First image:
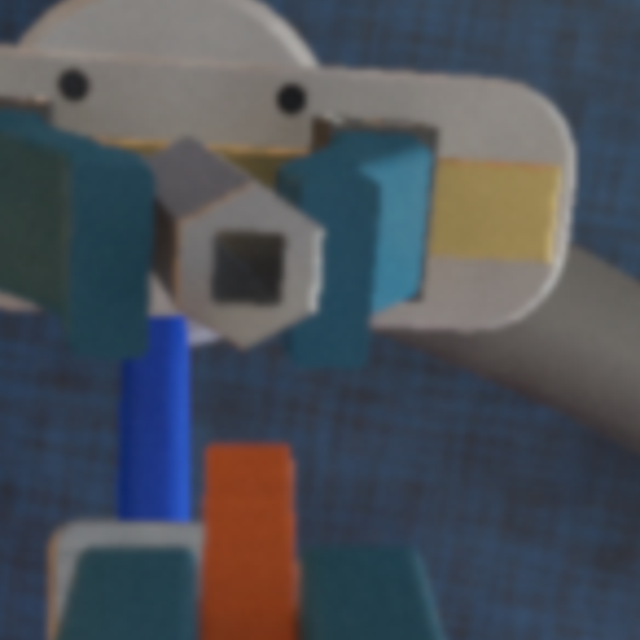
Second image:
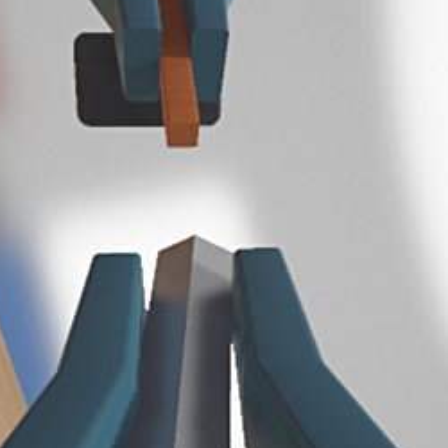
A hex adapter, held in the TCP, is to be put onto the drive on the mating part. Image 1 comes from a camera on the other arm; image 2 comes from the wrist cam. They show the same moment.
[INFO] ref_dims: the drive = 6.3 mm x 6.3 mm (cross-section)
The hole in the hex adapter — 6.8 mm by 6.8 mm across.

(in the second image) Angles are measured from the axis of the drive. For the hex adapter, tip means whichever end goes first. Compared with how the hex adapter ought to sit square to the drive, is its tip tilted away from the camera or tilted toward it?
Away from the camera
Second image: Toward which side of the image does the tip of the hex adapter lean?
Right
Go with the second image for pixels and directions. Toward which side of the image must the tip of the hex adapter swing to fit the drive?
Left
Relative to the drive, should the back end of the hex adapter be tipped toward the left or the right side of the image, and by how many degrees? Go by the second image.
Toward the right side, 7 degrees
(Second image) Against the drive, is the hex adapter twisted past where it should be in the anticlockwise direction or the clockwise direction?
anticlockwise
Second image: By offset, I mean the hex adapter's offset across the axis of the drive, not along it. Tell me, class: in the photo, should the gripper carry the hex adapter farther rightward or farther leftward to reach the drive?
It should carry it farther rightward.
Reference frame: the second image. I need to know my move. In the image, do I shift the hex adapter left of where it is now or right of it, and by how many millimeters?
Right of it, 1 mm
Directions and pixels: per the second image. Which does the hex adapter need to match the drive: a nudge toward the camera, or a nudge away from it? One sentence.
It needs a nudge toward the camera.
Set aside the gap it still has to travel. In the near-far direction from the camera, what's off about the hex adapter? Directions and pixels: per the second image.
It's too far from the camera.
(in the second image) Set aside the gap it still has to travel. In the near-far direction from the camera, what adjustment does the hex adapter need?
Move it nearer the camera.
